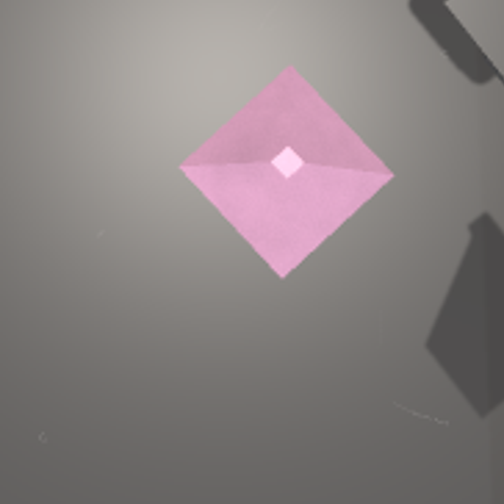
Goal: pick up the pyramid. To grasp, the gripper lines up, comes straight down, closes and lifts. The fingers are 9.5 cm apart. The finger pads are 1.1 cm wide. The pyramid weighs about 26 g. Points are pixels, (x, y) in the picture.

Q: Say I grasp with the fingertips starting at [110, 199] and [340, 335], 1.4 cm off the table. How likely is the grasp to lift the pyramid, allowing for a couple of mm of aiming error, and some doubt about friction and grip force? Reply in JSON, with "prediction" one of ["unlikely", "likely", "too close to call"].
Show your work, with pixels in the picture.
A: Way in: clear.
Between the pads: nothing. They close 2.1 cm to the side of it.
Answer: {"prediction": "unlikely"}
